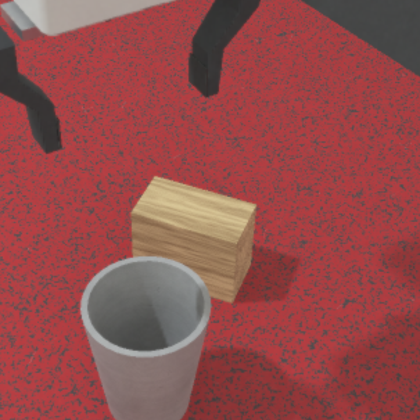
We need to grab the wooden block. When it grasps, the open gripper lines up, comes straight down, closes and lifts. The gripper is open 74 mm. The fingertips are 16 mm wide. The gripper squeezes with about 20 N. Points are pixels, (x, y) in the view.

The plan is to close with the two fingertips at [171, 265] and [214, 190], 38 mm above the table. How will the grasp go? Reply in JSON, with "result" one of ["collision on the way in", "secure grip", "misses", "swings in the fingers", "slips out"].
{"result": "secure grip"}
